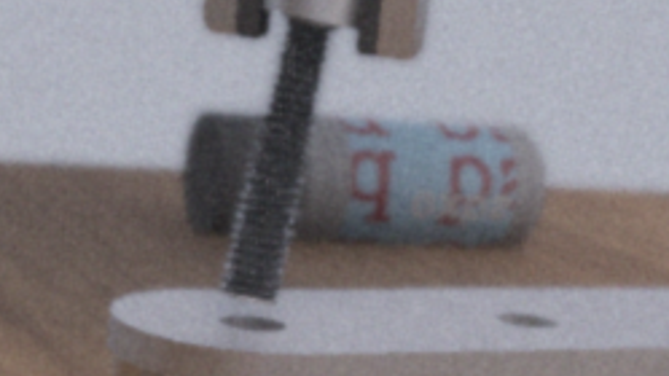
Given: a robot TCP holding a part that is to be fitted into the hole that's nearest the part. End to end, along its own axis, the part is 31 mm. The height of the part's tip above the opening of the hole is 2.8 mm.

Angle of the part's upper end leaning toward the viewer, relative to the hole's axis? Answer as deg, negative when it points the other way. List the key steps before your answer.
If it were straight, the part would be seen about 78° from end-on
It's seen about 84° from end-on
Its upper end leans 84 - 78 = 6° away from the viewer, so its bottom points toward the viewer
Answer: -6
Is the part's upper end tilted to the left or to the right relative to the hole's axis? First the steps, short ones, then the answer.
Bottom at (248, 299)
20 mm back along its center line: (295, 89)
If it were straight, that would be at (269, 85)
The difference has a component of 27.0 px to the right
At about 10.95 px/mm, that's 27.0 / 10.95 = 2.5 mm
Its upper end leans asin(2.5 / 20) = 7° that way, so its bottom points to the left
Answer: Right
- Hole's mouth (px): (253, 323)
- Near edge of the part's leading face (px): (248, 302)
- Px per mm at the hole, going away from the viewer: 2.3
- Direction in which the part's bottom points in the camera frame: [-0.23, 0.96, 0.14]
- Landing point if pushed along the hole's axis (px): (245, 327)
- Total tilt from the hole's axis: 9°
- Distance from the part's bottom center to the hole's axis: 2.4 mm
